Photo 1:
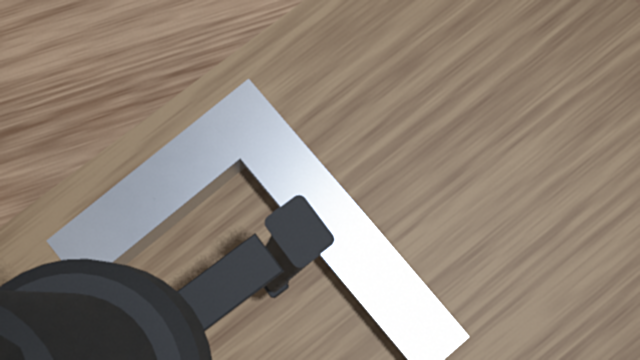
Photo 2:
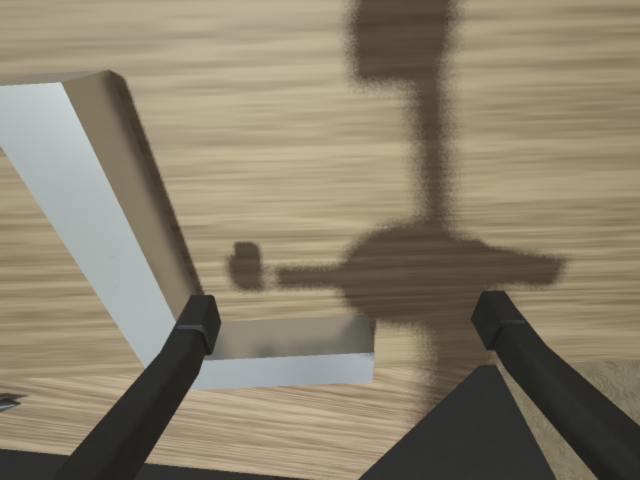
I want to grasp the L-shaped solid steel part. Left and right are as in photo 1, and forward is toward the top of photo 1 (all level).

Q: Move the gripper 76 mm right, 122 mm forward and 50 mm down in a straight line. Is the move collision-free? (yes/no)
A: no
